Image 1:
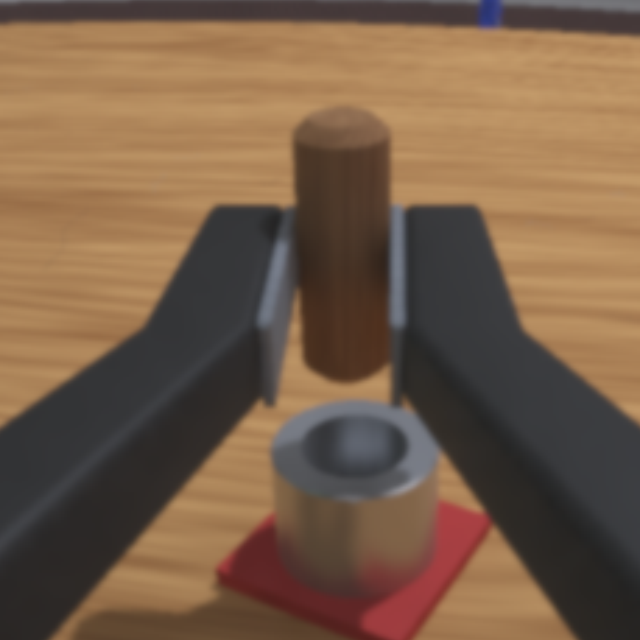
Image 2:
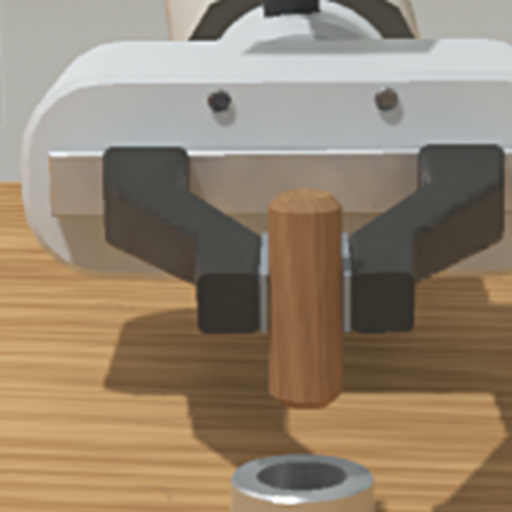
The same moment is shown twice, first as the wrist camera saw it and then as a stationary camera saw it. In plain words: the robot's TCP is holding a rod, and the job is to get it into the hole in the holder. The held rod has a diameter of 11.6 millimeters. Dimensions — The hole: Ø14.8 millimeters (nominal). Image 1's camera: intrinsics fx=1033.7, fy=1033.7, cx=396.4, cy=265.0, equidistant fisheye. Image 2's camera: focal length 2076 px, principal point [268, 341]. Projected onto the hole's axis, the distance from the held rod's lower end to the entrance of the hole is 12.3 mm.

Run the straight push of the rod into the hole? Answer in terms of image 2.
Yes. It's lined up and straight, so slide it straight in.
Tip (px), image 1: [347, 367]
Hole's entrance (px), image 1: [354, 445]
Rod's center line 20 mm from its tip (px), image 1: [343, 226]
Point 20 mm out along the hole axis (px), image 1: [351, 316]
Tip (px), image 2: [306, 402]
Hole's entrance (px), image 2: [302, 475]
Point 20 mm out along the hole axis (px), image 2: [301, 356]
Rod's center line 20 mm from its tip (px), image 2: [305, 281]
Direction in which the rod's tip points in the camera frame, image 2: [0.01, 0.97, 0.26]
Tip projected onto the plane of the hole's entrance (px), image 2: [306, 476]
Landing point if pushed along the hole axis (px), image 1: [349, 444]
